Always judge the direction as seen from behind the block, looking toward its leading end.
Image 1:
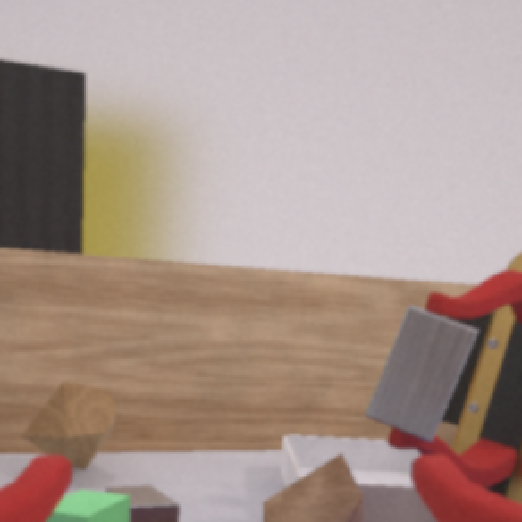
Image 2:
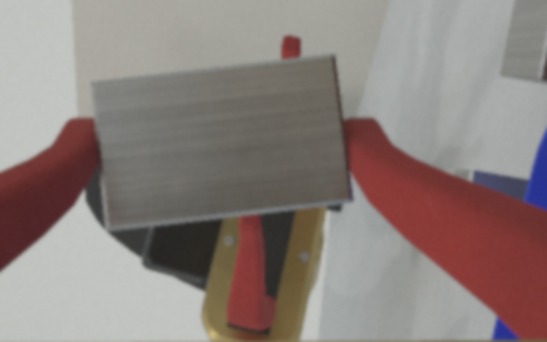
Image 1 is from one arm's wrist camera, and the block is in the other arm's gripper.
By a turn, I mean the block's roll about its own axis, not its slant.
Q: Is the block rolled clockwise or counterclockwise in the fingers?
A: Counterclockwise
